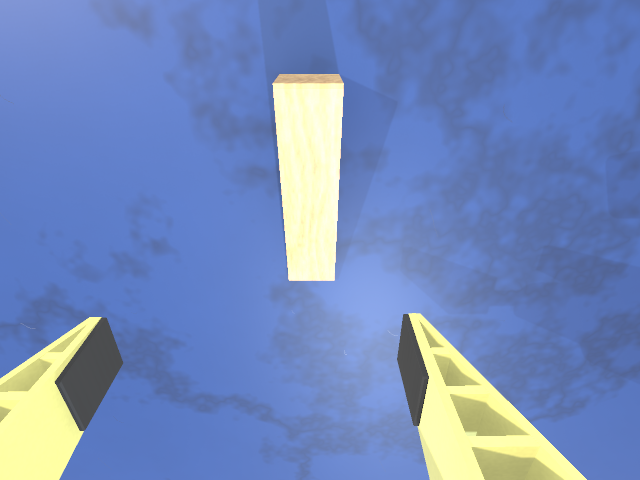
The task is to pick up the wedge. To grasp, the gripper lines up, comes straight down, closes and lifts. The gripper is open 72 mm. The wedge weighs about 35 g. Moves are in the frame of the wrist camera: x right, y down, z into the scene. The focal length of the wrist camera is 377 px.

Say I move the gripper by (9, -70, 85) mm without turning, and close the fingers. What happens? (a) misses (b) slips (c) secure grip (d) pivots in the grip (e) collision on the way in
c
